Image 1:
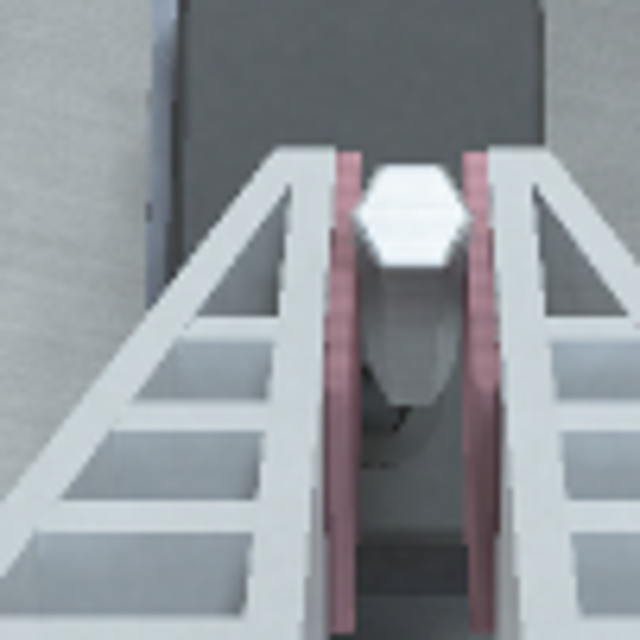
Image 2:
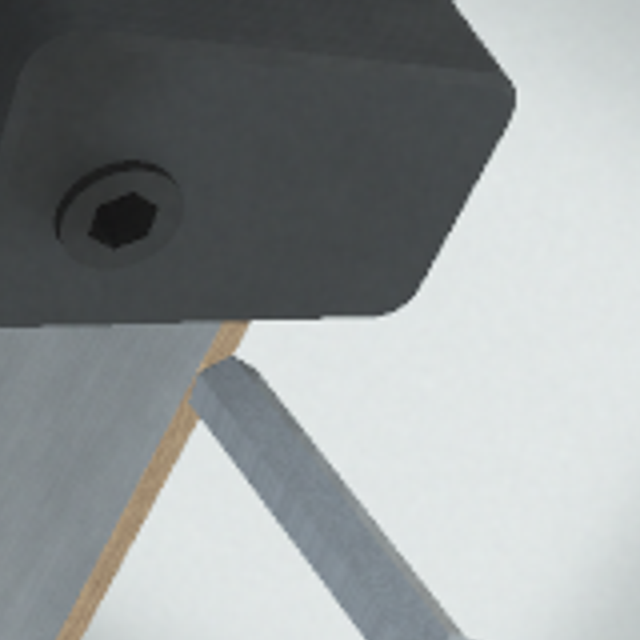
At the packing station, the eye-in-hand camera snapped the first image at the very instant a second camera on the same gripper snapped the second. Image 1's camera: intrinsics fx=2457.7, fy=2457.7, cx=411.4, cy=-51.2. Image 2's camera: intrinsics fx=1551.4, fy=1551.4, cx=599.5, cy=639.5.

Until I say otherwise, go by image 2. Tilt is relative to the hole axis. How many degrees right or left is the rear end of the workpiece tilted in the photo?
6° right.
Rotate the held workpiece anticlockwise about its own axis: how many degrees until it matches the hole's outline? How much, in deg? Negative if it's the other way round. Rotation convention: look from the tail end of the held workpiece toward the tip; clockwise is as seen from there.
0
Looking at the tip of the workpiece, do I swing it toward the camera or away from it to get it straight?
Toward
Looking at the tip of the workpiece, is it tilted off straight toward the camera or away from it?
Away
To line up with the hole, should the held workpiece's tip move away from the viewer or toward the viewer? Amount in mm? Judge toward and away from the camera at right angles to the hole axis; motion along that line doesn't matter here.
1.4 mm toward
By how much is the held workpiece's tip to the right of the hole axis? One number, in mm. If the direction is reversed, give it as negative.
0.2
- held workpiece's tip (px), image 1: x=411, y=368
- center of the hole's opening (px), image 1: x=376, y=398
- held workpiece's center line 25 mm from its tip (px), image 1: x=411, y=321
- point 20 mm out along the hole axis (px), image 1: x=402, y=380
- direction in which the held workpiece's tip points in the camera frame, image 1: [0.00, 0.29, 0.96]
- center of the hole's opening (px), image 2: x=123, y=221
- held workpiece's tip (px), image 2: x=219, y=381
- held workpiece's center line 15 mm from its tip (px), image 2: x=313, y=504
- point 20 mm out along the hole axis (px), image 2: x=222, y=391
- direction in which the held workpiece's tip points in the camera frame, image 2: [-0.59, -0.71, 0.39]
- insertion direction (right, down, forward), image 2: [-0.51, -0.79, 0.35]
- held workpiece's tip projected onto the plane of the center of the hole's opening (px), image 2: x=131, y=229
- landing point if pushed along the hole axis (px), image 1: x=387, y=385
